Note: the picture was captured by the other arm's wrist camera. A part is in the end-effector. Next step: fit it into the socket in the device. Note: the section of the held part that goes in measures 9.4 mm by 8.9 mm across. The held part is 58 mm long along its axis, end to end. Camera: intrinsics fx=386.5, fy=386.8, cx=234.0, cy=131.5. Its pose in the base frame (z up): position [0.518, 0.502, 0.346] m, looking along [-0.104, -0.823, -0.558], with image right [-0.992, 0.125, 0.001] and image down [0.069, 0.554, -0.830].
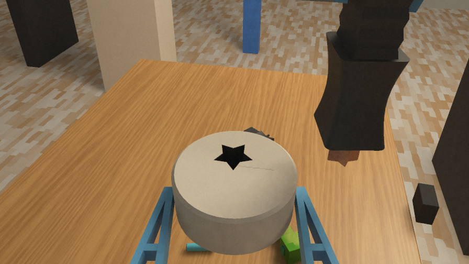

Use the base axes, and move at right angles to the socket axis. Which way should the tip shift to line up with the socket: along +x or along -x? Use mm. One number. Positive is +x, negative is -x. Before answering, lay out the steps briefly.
Move right ≈ -33.2 mm, along [-0.95, 0.30, -0.02]
Move to the far side ≈ -4.0 mm, along [-0.30, -0.95, 0.11]
x: -33.2 × -0.95 + -4.0 × -0.3 = 32.7 mm
So: +32.7
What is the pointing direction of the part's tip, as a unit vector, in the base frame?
[0.01, -0.01, -1.00]
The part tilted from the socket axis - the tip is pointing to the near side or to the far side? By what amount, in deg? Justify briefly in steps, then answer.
Tip at x=341, y=157
30 mm back along its center line: x=360, y=68
If it were straight, that would be at x=361, y=73
The difference has a component of 6.3 px to the far side
At about 1.99 px/mm, that's 6.3 / 1.99 = 3.2 mm
Its rear end leans asin(3.2 / 30) = 6° that way, so its tip points to the near side
So: Near side, 6°
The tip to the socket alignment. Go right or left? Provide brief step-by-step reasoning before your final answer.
Tip at x=341, y=157, socket at x=233, y=155
Gap along the axis ≈ 1.3 mm
Pushed straight in, it lands at x=340, y=160
Its miss has a component of 106.9 px right
Scale that way ≈ 3.23 px/mm
Offset = 106.9 / 3.23 = 33.1 mm
So: Left
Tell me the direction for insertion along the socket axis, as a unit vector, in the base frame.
[-0.01, -0.11, -0.99]
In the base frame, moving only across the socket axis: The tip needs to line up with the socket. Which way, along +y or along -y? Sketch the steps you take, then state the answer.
Move right ≈ -33.2 mm, along [-0.95, 0.30, -0.02]
Move to the far side ≈ -4.0 mm, along [-0.30, -0.95, 0.11]
y: -33.2 × 0.3 + -4.0 × -0.95 = -6.2 mm
So: -y
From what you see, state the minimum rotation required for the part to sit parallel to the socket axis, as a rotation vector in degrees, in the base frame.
[-6, 1, 0]
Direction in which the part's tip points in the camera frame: [-0.01, 0.83, 0.56]
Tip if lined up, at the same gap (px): x=233, y=152
